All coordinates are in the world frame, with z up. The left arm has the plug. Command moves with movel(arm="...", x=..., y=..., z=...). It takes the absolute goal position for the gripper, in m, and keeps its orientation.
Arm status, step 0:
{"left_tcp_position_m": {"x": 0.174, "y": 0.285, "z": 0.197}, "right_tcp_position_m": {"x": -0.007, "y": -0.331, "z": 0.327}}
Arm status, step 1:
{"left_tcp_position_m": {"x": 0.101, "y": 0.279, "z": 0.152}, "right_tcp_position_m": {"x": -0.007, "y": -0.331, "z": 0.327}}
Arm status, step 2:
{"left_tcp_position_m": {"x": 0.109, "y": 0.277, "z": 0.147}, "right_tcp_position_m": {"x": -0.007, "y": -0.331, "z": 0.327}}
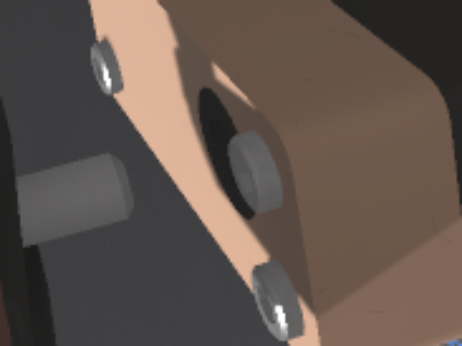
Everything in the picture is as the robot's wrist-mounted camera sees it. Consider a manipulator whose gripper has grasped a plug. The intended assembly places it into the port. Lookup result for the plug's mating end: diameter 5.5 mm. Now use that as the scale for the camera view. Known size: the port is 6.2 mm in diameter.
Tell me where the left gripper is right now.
{"x": 0.109, "y": 0.277, "z": 0.147}
